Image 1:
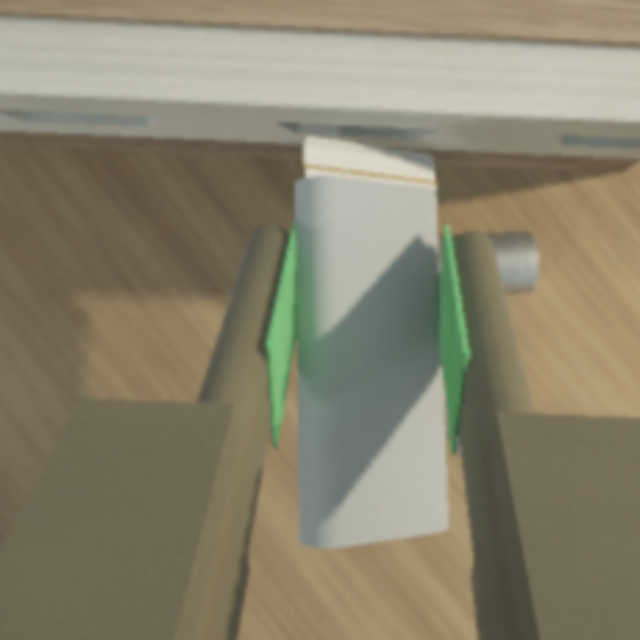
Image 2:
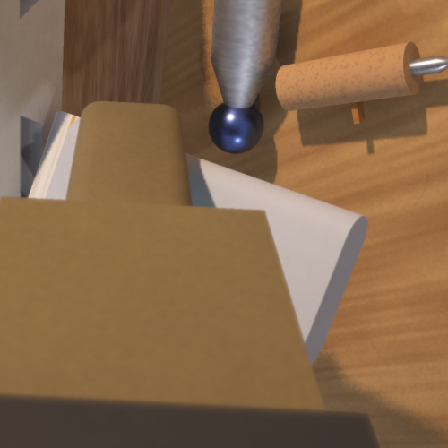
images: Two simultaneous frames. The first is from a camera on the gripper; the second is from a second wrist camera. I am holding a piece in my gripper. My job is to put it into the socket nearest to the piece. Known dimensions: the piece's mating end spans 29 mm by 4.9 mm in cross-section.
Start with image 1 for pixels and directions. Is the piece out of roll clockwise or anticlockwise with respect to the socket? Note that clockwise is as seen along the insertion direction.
clockwise

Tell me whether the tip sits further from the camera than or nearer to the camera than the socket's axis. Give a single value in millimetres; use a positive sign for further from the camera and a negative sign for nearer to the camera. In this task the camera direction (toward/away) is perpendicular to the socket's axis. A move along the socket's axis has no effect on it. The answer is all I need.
1.4
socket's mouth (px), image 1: (357, 131)
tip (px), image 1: (366, 149)
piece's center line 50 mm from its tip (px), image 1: (372, 405)
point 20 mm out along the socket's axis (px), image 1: (353, 231)
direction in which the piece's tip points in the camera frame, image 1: [-0.02, -0.99, 0.13]
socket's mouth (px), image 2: (30, 173)
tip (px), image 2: (44, 169)
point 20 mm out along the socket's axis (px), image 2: (92, 204)
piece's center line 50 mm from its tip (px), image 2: (221, 246)
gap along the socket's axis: 3.2 mm
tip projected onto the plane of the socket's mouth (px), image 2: (35, 165)
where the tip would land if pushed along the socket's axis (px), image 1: (366, 133)

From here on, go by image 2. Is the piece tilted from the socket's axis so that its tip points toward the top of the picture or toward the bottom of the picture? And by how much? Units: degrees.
down, 2°

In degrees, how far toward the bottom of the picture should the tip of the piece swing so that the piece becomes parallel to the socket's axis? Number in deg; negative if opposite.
-2
